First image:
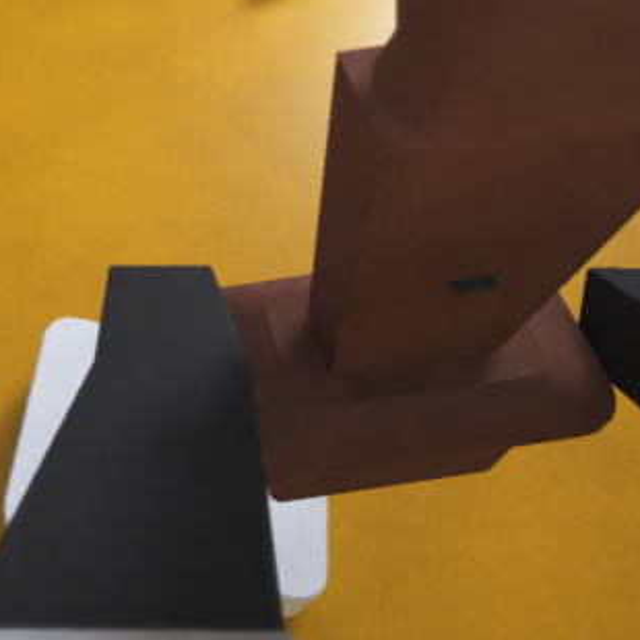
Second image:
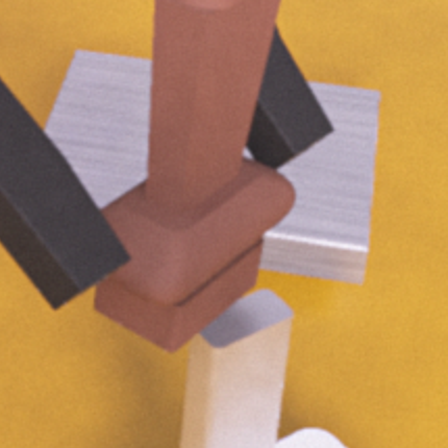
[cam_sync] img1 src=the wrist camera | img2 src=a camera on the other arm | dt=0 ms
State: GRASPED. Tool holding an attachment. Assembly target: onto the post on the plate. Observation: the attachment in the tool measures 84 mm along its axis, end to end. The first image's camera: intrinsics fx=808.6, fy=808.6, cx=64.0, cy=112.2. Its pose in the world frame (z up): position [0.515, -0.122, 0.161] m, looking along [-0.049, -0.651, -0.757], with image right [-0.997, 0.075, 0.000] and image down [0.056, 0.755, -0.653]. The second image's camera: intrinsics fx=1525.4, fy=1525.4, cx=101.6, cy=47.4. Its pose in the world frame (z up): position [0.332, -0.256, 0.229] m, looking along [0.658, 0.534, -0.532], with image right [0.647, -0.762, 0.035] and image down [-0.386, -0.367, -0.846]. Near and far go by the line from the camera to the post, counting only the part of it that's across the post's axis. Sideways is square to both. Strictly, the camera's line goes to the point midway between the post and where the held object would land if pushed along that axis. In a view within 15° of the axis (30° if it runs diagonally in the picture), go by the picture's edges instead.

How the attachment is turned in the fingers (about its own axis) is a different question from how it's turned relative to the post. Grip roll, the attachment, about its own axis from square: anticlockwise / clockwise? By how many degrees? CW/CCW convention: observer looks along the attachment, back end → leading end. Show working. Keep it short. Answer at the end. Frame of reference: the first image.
Across its leading end, its midline runs from (251, 430) to (463, 399)
Square in the fingers, that would run from (248, 417) to (468, 412)
So it's rolled about 7° anticlockwise
So: anticlockwise, 7 degrees
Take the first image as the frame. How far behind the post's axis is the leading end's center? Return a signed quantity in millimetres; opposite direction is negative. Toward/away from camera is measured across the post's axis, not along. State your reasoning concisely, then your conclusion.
The first image: leading end at (357, 415), post at (274, 362)
The second image: leading end at (176, 296), post at (242, 318)
Let g be the gap along the axis, d the offset away from the first image's camera, and s the offset to the right in the first image
s ≈ 10.4 mm
In the first image it looks -0.8 mm out along the axis: 0.46 g + 0.88 d - 0.1 s = -0.8
In the second image it looks 2.0 mm out along the axis: 0.75 g - 0.64 d - 0.19 s = 2.0
Solving: g = 3.8 mm, d = -1.7 mm
So: -1.7
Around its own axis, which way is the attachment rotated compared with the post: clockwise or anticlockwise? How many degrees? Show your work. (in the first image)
Across its leading end, its midline runs from (251, 430) to (463, 399)
Matched to the post, that would run from (247, 396) to (473, 434)
So it's rolled about 19° anticlockwise
So: anticlockwise, 19 degrees
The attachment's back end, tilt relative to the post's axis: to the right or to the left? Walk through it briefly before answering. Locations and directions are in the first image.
Leading end at (357, 415)
50 mm back along its center line: (505, 124)
If it were straight, that would be at (572, 125)
The difference has a component of 59.4 px to the left
At about 17.59 px/mm, that's 59.4 / 17.59 = 3.4 mm
Its back end leans asin(3.4 / 50) = 4° that way, so its leading end points to the right
So: left
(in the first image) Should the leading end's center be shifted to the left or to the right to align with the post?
left
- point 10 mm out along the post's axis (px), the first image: (292, 324)
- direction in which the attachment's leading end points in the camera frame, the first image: [0.08, 0.65, 0.75]
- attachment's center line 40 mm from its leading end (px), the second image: (209, 73)
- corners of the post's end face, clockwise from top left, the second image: (187, 322), (267, 287), (297, 314), (216, 351)
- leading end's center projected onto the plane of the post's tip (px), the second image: (174, 314)
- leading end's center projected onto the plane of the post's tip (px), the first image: (348, 427)
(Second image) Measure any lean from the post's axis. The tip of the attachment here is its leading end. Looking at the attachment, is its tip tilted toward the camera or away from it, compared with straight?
toward
